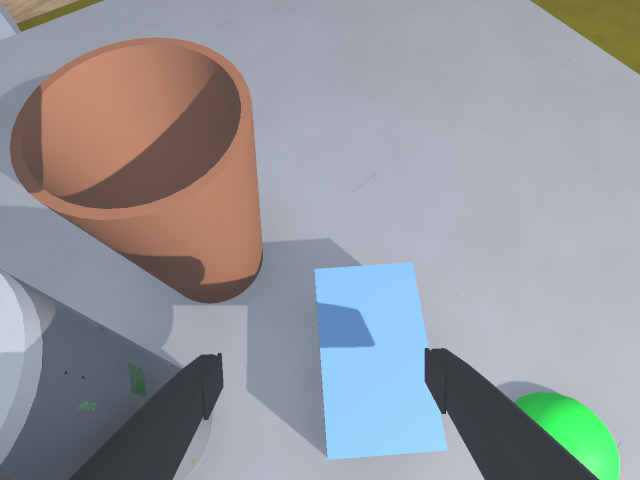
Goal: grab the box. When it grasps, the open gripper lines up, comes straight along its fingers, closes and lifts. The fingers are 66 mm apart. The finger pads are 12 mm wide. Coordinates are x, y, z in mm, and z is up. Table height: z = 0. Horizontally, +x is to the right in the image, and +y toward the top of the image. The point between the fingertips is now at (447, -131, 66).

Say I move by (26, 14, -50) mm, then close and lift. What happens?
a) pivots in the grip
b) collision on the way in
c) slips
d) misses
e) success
e

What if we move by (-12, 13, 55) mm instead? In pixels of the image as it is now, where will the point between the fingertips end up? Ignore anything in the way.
(270, 264)

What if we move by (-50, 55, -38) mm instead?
(217, 260)

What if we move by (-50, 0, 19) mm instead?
(149, 356)

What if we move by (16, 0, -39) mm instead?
(362, 383)
